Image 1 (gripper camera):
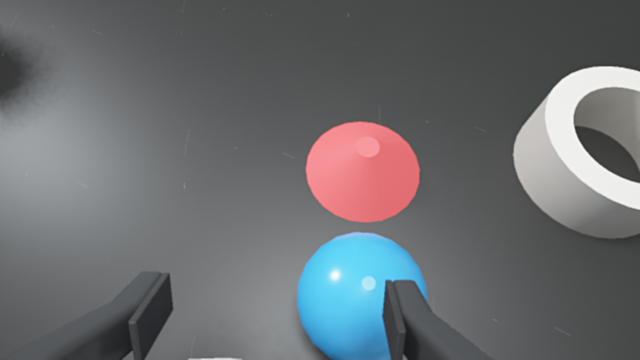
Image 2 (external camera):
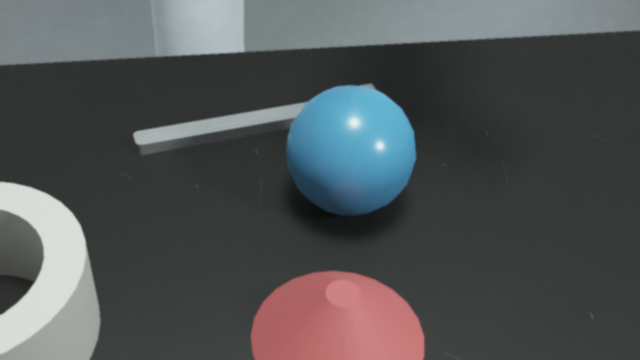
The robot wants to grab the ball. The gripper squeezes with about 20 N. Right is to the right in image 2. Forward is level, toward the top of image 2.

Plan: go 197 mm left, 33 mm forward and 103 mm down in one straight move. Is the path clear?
Yes.
